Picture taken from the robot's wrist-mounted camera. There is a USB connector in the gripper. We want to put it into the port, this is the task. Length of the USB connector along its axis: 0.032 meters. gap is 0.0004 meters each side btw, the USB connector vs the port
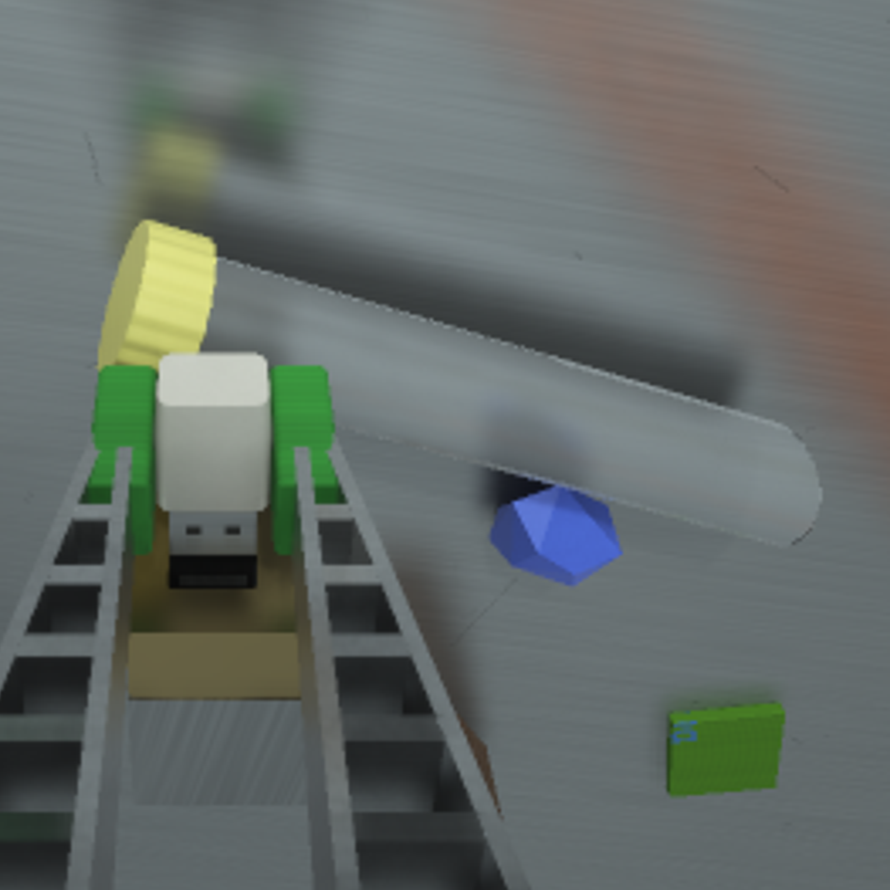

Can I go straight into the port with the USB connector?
Yes. It's lined up and straight, so push it straight in.
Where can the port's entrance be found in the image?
x=212, y=569
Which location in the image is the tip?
x=213, y=540
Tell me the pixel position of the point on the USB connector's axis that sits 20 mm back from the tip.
x=213, y=443
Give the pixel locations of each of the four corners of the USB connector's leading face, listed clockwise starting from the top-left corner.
x=171, y=523, x=255, y=523, x=256, y=556, x=169, y=556
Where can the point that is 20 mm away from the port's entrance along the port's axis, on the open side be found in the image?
x=212, y=477
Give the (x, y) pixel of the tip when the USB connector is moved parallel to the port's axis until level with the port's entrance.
x=213, y=569
